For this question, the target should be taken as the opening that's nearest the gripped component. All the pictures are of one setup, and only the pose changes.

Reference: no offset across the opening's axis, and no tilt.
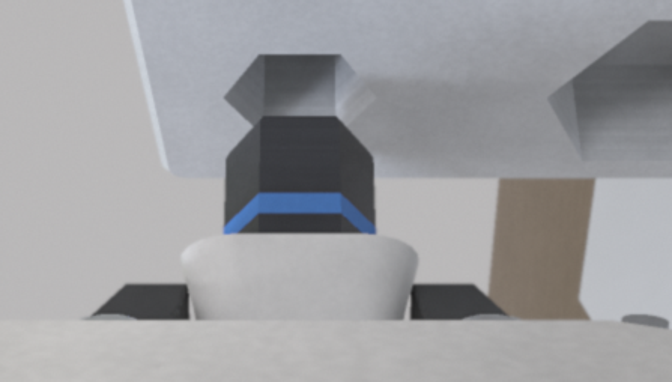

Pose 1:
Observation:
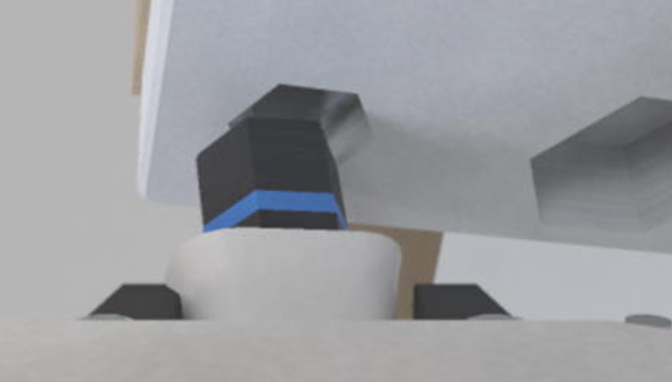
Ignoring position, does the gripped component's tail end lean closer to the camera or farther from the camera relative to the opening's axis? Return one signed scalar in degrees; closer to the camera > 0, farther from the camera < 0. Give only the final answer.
-2
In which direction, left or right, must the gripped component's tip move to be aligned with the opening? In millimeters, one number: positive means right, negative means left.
5.0

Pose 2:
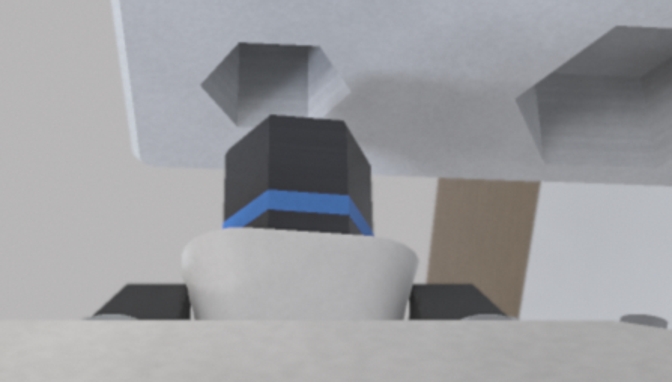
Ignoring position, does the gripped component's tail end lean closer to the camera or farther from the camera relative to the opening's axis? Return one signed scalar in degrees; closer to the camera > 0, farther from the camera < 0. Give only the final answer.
0
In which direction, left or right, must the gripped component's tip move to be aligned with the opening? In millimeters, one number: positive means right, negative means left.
-3.1

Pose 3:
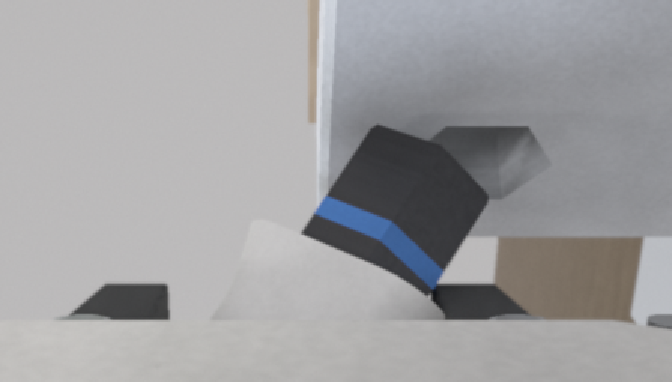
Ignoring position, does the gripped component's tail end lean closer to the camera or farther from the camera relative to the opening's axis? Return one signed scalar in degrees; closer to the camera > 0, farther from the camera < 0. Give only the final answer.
-3
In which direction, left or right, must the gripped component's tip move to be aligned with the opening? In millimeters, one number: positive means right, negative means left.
6.6

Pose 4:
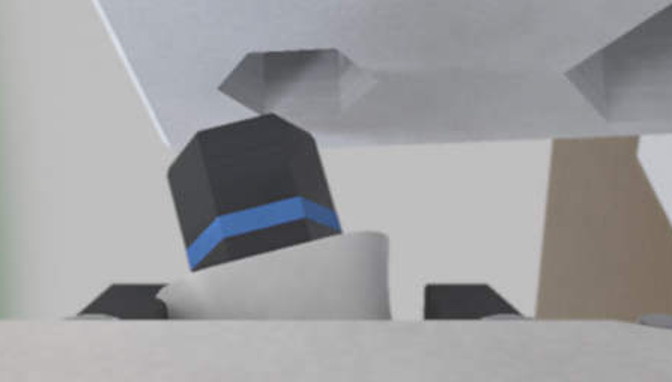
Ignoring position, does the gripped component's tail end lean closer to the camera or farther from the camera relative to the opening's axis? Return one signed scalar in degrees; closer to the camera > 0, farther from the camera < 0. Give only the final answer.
2
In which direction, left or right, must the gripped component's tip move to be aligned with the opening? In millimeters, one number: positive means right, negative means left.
7.5
